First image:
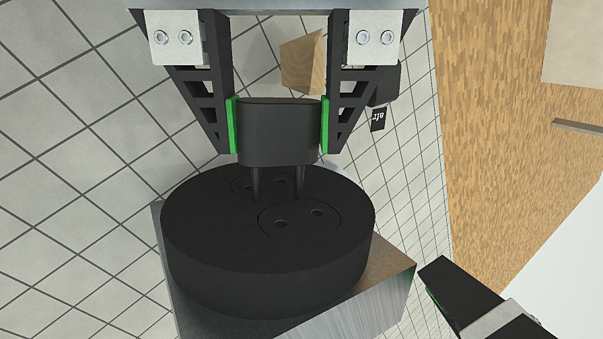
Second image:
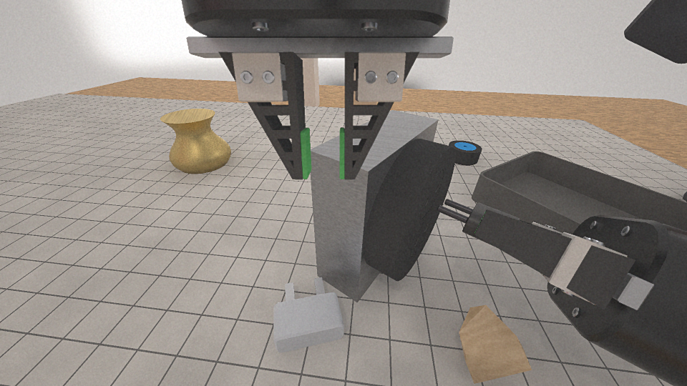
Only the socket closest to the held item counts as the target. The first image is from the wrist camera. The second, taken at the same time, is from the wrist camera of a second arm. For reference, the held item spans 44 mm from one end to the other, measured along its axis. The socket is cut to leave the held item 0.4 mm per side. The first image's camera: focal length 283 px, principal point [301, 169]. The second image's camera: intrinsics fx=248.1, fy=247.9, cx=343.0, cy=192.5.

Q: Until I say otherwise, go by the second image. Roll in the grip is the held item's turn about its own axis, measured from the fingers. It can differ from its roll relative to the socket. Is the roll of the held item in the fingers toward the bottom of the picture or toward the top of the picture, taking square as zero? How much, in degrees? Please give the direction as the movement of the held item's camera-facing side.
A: 16° down
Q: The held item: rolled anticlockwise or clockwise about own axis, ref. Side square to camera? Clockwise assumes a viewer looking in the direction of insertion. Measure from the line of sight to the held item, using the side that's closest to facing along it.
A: Anticlockwise
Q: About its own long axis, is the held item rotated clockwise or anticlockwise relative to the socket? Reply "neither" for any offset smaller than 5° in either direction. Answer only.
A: Clockwise
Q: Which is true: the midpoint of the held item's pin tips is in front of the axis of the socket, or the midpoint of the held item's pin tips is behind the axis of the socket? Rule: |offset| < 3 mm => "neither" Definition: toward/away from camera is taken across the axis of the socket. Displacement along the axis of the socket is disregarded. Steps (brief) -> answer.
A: The second image: tip at [441, 204], socket at [432, 194]
The first image: tip at [277, 199], socket at [299, 217]
Let g be the gap along the axis, d the offset away from the second image's camera, and s the offset downward in the second image
s ≈ 4.1 mm
In the second image it looks 8.0 mm out along the axis: 0.98 g + 0.18 d = 8.0
In the first image it looks -10.4 mm across the axis (right is positive): -1.0 d + 0.01 s = -10.4
Solving: g = 6.2 mm, d = 10.4 mm
Final answer: Behind
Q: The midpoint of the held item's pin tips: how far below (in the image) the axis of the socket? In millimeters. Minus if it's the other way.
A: 4.1
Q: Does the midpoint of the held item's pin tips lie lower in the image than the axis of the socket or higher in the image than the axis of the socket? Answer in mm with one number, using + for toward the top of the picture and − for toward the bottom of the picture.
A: -4.1
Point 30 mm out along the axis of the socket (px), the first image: [303, 155]
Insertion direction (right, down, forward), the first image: [-0.05, 0.91, 0.41]
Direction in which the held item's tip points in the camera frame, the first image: [-0.05, 0.93, 0.37]
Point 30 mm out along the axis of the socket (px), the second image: [481, 211]
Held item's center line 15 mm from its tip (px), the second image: [464, 213]
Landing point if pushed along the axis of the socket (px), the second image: [432, 201]
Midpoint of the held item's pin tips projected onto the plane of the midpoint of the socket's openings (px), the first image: [277, 211]
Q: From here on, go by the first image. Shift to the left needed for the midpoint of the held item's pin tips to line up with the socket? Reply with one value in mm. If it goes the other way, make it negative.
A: -10.2
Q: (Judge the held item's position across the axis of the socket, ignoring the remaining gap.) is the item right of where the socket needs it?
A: no
